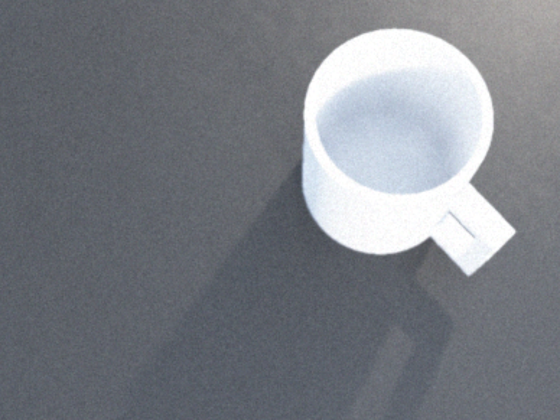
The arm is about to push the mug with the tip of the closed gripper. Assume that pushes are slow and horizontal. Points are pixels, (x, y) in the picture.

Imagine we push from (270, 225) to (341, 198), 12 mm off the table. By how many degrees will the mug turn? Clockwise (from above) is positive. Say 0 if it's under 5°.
0
